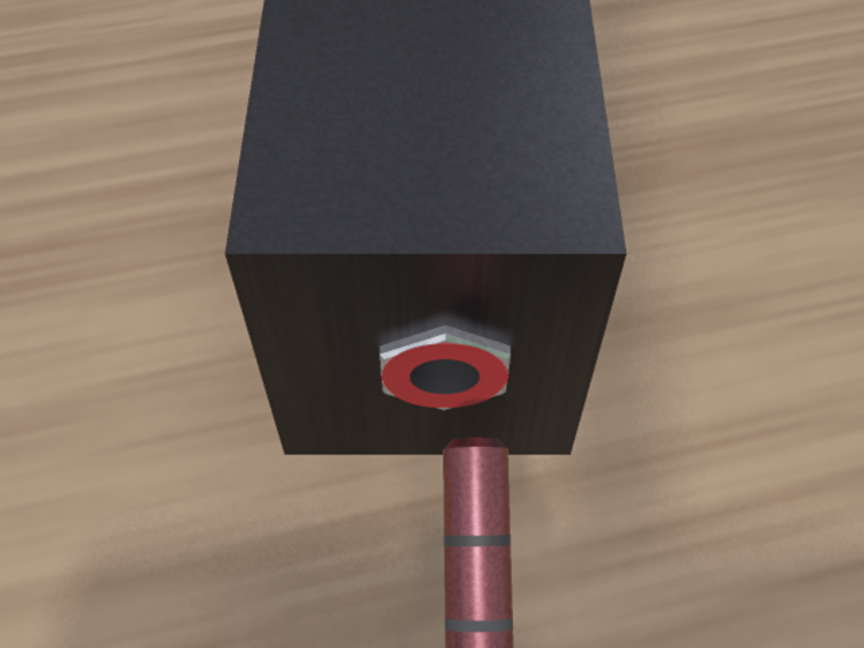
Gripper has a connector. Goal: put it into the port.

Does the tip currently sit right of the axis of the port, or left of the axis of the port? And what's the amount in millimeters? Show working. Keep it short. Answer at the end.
Tip at (475, 439), port at (444, 377)
Gap along the axis ≈ 6.4 mm
Pushed straight in, it lands at (473, 382)
Its miss has a component of 28.9 px right
Scale that way ≈ 9.97 px/mm
Offset = 28.9 / 9.97 = 2.9 mm
Answer: Right, 2.9 mm
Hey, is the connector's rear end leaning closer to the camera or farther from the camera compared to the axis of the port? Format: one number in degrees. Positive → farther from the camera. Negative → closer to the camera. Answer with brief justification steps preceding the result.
If it were straight, the connector would be seen about 63° from end-on
It's seen about 85° from end-on
Its rear end leans 85 - 63 = 22° farther from the camera, so its tip points closer to the camera
Answer: 22
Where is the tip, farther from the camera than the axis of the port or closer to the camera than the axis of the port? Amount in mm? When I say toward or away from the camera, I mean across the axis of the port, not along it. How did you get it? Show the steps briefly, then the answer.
Tip at (475, 439), port at (444, 377)
Gap along the axis ≈ 6.4 mm
Pushed straight in, it lands at (473, 382)
Its miss has a component of 5.9 px farther from the camera
Scale that way ≈ 5.04 px/mm
Offset = 5.9 / 5.04 = 1.2 mm
Answer: Farther, 1.2 mm
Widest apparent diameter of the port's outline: 70 px
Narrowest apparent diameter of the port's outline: 36 px
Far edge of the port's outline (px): (445, 394)
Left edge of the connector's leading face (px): (452, 440)
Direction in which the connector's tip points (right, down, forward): [-0.01, -0.98, 0.21]
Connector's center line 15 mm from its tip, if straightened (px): (479, 593)
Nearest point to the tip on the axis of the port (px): (445, 434)
